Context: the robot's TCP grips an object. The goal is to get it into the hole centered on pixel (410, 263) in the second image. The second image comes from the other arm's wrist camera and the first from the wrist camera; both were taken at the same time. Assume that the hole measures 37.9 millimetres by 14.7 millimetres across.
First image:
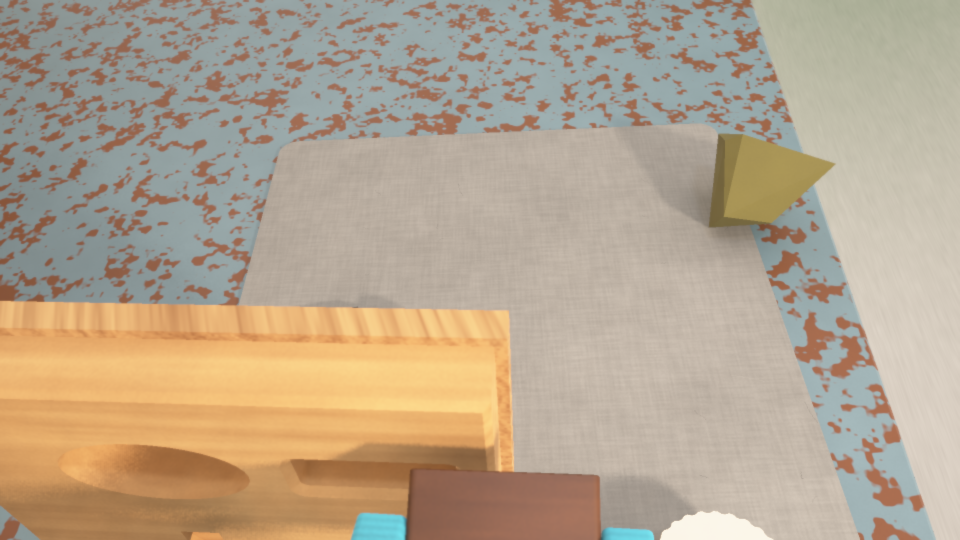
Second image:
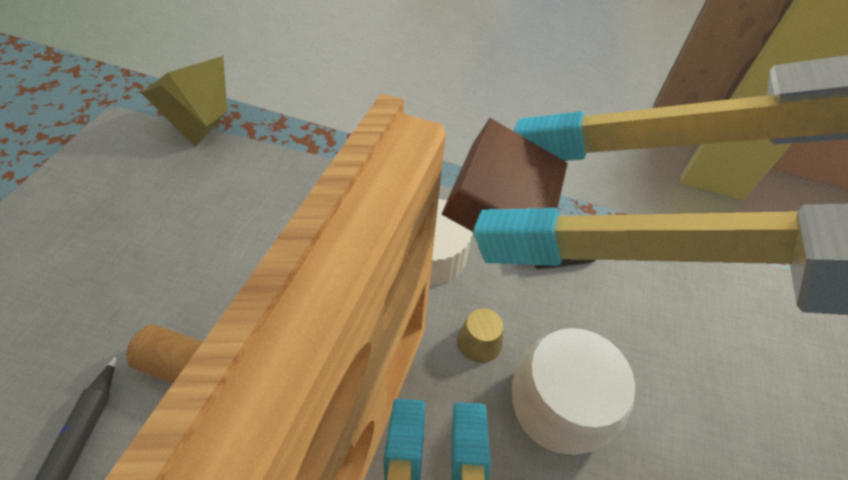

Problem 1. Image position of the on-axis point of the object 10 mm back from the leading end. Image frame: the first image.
[502, 528]
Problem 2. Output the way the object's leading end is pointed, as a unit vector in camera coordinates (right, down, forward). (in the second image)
[-0.87, -0.48, -0.09]
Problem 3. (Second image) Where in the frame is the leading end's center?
[466, 164]
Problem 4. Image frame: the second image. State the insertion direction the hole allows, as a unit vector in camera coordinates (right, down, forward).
[-0.94, -0.30, 0.18]
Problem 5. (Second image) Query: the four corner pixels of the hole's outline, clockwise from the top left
[432, 204], [429, 233], [386, 326], [385, 300]
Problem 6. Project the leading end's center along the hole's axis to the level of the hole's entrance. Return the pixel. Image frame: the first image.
[505, 447]
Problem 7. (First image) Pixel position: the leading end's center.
[504, 476]
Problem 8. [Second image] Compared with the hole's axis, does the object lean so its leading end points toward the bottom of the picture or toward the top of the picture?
up
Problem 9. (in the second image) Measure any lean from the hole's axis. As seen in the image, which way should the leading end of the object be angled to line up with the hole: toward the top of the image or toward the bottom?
bottom
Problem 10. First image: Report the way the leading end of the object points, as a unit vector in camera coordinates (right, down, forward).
[0.04, -0.92, 0.39]
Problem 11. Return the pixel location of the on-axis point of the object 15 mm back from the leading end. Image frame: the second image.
[507, 187]
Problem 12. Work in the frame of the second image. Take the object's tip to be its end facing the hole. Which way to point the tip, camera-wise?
Away from the camera.
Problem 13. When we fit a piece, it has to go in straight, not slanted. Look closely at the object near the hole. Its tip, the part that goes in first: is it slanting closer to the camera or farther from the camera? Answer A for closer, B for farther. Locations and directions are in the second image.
A
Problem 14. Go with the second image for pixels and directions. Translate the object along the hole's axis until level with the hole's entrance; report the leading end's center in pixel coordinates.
[446, 158]
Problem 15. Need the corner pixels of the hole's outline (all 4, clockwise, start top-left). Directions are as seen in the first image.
[285, 462], [454, 468], [459, 498], [300, 492]
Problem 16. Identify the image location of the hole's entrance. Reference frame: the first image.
[374, 481]
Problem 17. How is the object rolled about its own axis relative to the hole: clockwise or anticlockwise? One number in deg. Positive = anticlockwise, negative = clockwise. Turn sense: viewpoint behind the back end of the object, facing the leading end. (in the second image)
-2.5
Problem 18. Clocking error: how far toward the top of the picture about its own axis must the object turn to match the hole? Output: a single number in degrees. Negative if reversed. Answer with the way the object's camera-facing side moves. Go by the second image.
-2.5
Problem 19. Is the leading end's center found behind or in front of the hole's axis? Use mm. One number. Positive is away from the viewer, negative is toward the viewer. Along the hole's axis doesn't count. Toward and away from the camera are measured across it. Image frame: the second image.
6.2
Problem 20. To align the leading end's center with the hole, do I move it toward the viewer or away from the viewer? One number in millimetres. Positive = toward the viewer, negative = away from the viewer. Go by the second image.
6.2
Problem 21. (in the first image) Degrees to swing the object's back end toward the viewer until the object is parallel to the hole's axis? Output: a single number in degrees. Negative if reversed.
18.6
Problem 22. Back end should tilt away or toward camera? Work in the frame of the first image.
toward
